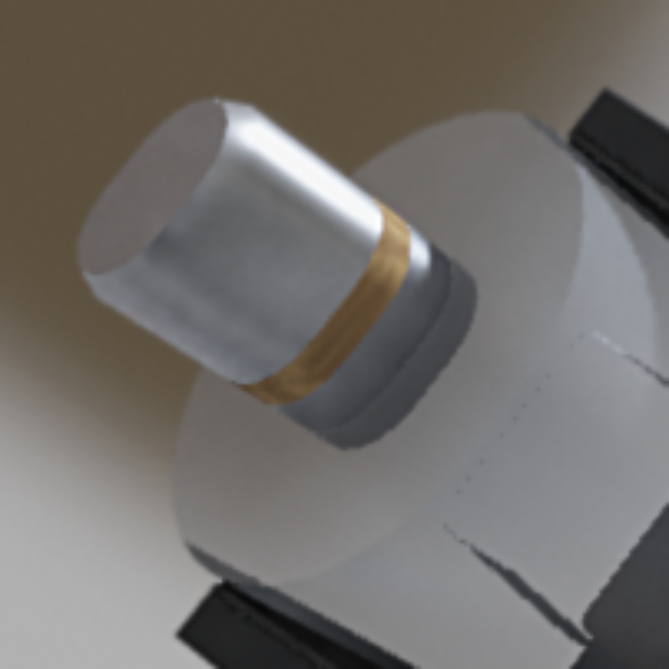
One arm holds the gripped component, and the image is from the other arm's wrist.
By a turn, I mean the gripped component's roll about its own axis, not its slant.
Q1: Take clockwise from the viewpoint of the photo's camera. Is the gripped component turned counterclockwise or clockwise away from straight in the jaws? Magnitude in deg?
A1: 0 degrees
